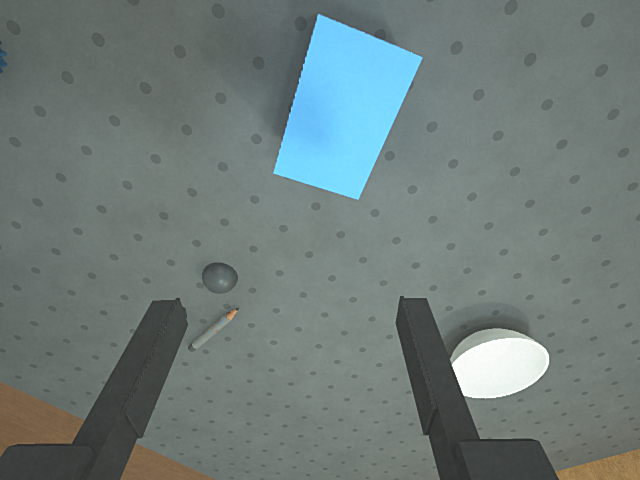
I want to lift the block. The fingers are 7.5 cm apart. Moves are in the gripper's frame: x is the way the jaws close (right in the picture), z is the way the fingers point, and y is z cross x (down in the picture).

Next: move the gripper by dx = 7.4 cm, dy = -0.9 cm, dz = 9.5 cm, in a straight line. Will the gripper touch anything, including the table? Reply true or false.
false

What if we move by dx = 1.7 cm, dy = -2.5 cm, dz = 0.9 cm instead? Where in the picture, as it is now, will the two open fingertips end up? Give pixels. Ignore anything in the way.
[227, 237] and [452, 235]

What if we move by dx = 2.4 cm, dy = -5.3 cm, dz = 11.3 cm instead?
[273, 88] and [412, 87]

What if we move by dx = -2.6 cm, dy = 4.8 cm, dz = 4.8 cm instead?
[186, 310] and [323, 308]

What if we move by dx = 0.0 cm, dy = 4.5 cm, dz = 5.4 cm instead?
[234, 298] and [368, 296]
